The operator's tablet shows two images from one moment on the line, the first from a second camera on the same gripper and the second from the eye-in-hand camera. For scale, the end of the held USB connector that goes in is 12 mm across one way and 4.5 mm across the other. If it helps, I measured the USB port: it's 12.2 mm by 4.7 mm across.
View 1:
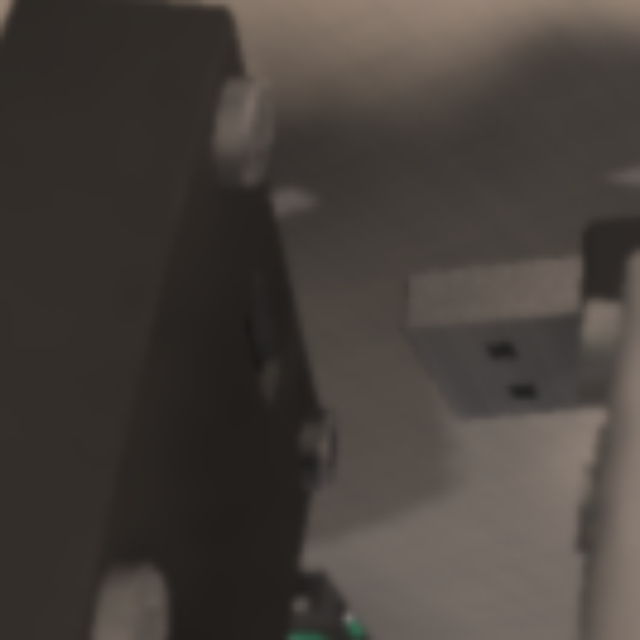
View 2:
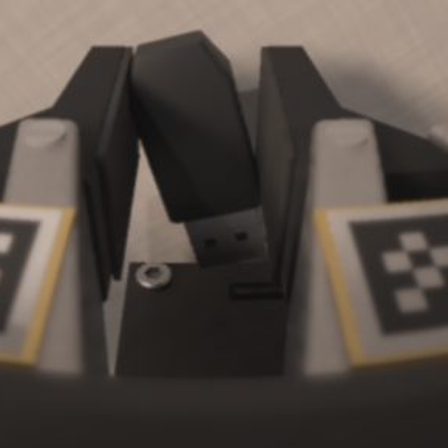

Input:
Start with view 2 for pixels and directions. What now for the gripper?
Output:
Swing the held USB connector's back end 14.9 deg right, pivoting on its tip. Move the held USB connector 0.5 cm right and 0.3 cm away from the camera. Then slide it straight in.
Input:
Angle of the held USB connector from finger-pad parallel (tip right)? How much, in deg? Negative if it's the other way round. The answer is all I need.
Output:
14.6
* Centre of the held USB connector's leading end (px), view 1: [432, 350]
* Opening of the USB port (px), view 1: [263, 343]
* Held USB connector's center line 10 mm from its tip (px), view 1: [577, 336]
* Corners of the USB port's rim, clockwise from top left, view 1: [257, 267], [281, 358], [270, 414], [244, 326]
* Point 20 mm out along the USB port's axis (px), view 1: [542, 368]
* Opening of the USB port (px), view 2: [260, 291]
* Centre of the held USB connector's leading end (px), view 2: [233, 254]
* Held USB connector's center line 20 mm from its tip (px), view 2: [204, 162]
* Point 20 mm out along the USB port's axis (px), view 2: [268, 214]
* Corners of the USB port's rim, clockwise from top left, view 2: [228, 282], [290, 280], [293, 298], [229, 300]
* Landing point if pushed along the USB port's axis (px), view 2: [230, 302]
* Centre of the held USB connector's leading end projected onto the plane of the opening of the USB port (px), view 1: [244, 332]
